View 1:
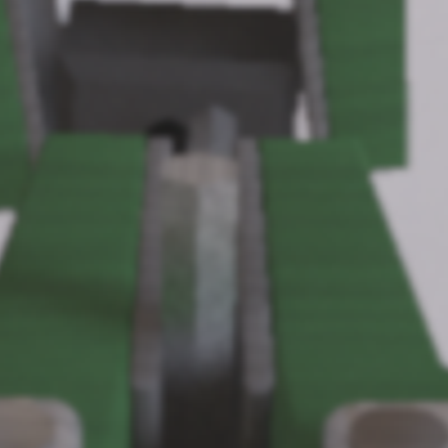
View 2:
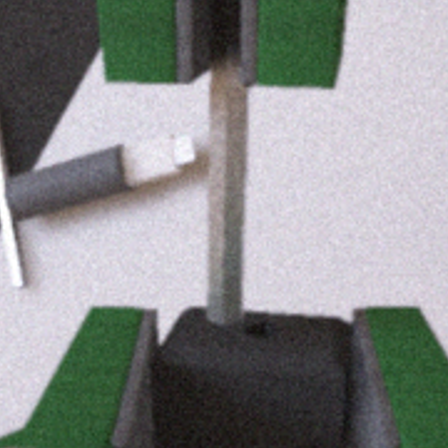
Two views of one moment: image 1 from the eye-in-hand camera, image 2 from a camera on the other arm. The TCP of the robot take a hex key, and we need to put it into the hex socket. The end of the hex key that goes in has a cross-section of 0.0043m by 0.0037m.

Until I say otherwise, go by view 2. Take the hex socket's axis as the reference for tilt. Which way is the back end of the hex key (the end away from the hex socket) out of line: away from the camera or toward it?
Toward it

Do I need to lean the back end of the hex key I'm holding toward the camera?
No.

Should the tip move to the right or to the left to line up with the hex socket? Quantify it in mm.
Right, 4.2 mm

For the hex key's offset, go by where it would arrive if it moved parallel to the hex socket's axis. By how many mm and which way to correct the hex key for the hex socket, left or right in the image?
4.2 mm right
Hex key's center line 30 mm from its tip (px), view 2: [230, 47]
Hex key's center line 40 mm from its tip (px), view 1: [200, 363]
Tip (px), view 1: [213, 128]
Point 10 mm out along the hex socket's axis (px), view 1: [165, 193]
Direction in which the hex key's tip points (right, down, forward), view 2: [-0.03, 0.96, 0.26]
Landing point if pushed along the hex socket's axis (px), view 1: [213, 117]
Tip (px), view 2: [225, 318]
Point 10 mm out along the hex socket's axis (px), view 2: [263, 246]

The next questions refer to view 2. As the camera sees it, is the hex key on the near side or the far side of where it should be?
the near side

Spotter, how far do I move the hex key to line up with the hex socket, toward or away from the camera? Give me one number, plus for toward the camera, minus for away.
-1.8 mm
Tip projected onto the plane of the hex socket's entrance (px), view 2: [225, 336]
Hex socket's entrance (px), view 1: [167, 140]
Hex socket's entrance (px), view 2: [262, 330]

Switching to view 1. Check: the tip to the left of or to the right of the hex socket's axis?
Right

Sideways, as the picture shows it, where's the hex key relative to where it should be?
Too far right

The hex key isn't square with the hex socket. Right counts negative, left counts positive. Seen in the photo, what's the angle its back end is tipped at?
2°

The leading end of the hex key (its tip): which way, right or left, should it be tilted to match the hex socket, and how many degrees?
Left, 2°
